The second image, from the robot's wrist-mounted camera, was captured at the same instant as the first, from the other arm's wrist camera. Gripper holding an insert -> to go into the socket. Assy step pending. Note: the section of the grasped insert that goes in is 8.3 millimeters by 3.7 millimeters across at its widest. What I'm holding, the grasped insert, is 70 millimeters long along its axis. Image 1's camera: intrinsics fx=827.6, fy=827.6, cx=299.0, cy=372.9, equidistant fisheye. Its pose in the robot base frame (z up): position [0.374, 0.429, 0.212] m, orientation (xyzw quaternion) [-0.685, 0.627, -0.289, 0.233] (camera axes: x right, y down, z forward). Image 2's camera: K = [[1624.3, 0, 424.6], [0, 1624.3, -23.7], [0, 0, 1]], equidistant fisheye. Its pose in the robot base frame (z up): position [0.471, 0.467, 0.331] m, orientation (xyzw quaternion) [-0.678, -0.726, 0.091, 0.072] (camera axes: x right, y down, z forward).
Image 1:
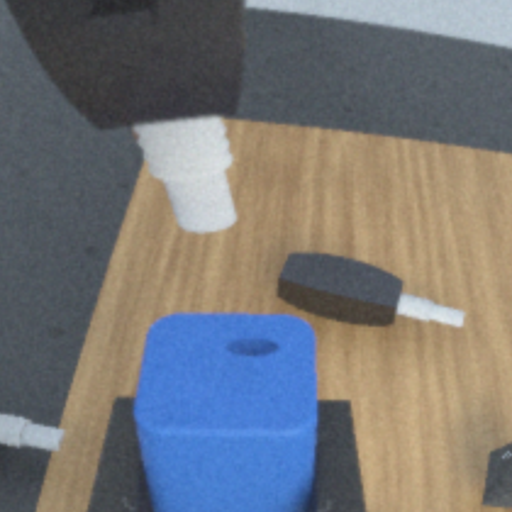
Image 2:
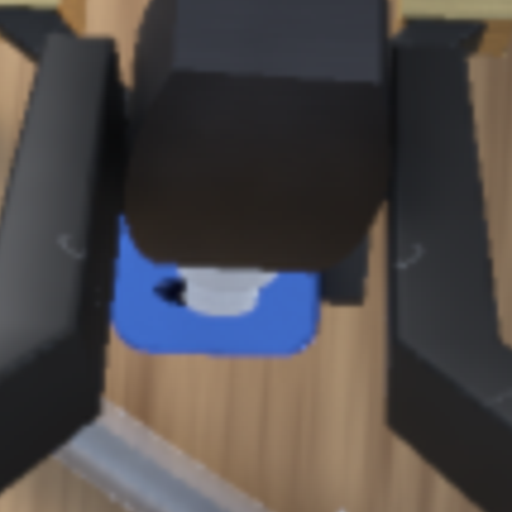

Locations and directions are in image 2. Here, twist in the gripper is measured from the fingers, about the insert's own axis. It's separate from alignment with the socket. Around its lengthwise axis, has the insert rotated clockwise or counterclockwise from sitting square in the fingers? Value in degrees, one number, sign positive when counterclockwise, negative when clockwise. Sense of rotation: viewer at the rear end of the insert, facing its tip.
1
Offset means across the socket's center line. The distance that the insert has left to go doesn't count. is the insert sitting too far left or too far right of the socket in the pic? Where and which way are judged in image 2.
too far right
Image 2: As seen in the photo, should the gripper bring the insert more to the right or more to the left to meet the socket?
It should bring it more to the left.
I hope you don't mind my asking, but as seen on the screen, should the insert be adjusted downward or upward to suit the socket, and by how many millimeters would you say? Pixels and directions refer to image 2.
Upward, 2 mm
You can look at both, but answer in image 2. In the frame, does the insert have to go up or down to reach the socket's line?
It has to go up in the frame.
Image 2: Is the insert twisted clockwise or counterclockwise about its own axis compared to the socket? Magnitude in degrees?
0°
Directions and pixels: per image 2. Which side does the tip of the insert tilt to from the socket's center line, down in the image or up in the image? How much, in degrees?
16° down
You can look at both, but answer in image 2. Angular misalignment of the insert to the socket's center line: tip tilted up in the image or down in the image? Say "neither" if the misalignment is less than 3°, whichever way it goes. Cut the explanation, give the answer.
down
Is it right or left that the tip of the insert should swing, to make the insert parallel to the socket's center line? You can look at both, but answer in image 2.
right
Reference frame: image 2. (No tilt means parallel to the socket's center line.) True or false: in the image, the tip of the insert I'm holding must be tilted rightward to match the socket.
True
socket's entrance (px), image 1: x=252, y=346
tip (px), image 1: x=207, y=222
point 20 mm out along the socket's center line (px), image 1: x=250, y=245
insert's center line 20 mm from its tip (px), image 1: x=178, y=123
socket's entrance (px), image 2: x=186, y=290
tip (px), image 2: x=219, y=301
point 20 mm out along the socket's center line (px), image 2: x=171, y=285
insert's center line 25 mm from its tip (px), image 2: x=235, y=227
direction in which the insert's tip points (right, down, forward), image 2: [-0.18, 0.49, 0.86]
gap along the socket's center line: 23 mm
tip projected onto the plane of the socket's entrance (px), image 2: x=232, y=306
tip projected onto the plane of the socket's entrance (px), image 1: x=214, y=338
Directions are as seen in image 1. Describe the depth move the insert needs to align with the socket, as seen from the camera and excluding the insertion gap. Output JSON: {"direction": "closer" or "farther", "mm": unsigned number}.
{"direction": "closer", "mm": 2}
